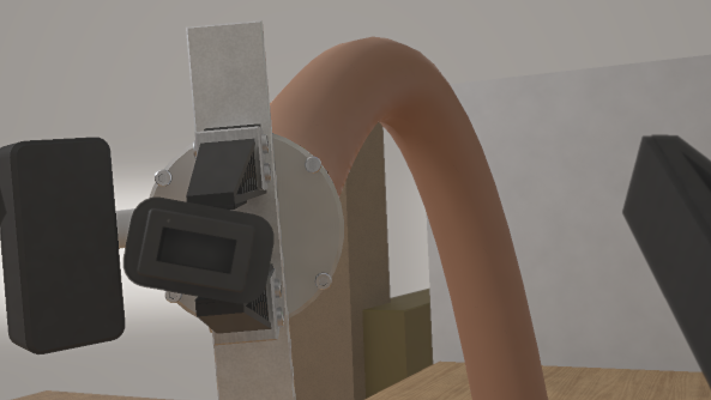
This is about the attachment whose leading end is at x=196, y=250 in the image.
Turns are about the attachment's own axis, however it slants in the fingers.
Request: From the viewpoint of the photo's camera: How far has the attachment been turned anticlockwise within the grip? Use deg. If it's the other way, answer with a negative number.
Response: -16
